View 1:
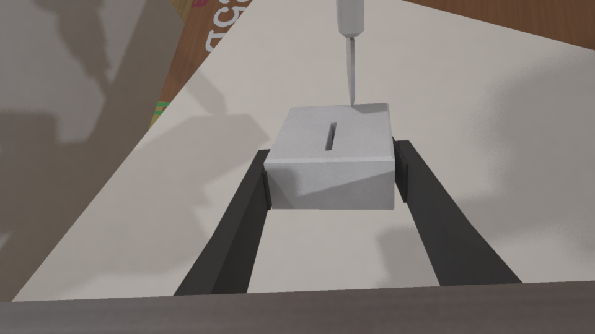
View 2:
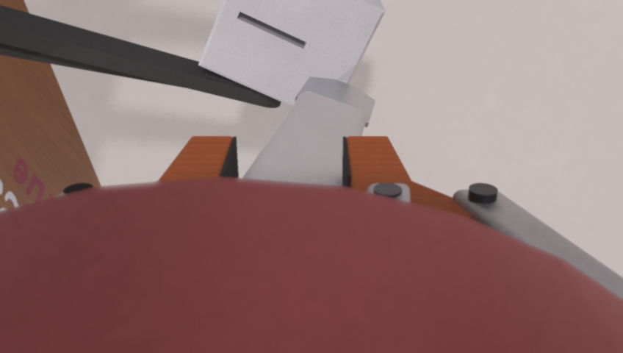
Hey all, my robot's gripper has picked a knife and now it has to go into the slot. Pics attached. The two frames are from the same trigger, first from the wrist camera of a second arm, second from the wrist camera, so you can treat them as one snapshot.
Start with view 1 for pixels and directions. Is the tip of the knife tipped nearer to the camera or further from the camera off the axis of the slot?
further
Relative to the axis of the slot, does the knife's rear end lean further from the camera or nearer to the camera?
nearer
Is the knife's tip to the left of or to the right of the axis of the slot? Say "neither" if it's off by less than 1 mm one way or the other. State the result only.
right
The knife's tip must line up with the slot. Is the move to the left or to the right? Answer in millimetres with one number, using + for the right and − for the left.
-8
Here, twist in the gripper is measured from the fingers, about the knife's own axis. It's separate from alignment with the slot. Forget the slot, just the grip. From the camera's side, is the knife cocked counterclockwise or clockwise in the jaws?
clockwise
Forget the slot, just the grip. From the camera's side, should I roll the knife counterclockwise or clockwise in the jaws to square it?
counterclockwise
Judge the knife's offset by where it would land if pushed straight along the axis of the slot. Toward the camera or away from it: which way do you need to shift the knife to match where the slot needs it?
Toward
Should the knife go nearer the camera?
Yes
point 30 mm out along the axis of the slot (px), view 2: (263, 54)
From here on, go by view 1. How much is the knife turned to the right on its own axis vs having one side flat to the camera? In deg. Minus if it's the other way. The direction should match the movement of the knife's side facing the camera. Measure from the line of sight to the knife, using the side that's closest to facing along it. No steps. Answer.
4
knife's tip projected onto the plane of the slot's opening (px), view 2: (345, 83)
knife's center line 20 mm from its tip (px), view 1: (350, 56)
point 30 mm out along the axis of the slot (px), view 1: (324, 48)
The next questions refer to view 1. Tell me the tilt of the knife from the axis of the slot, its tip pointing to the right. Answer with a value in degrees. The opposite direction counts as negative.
-1
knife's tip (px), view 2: (345, 83)
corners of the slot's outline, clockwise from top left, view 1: (330, 122), (337, 121), (331, 150), (324, 150)
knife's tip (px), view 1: (351, 102)
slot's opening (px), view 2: (272, 30)
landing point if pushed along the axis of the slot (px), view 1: (351, 104)
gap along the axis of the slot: 1 mm
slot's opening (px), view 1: (331, 135)
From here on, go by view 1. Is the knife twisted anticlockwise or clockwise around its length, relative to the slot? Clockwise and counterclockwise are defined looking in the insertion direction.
anticlockwise
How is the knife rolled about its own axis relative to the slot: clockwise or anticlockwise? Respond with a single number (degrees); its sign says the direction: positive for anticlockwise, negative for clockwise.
7
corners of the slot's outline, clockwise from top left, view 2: (239, 11), (306, 42), (303, 48), (236, 18)
